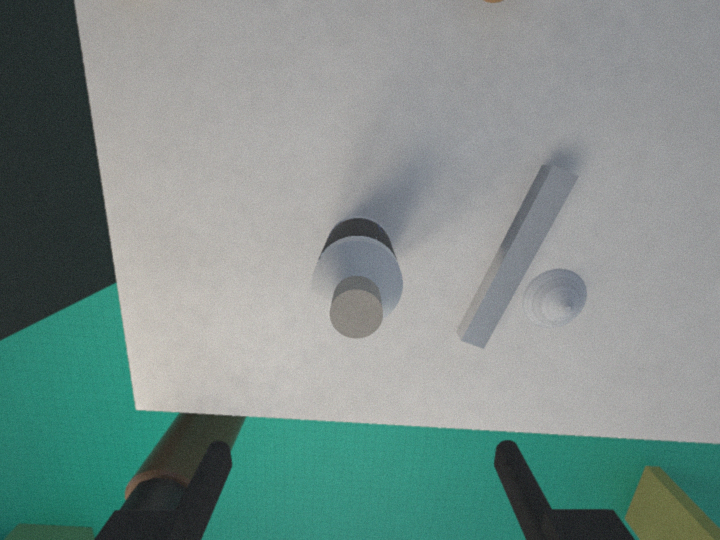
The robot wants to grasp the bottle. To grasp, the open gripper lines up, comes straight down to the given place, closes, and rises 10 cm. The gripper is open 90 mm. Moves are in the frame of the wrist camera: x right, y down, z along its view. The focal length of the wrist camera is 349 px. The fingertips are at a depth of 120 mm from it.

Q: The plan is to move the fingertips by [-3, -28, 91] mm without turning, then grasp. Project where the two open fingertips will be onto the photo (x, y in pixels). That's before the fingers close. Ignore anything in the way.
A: [281, 328] and [430, 328]

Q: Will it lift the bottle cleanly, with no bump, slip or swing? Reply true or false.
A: false

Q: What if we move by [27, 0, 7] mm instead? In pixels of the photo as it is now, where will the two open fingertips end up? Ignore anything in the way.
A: [312, 443] and [559, 442]

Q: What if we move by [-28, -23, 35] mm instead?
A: [197, 360] and [399, 360]

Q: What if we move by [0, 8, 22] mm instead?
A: [252, 445] and [472, 445]
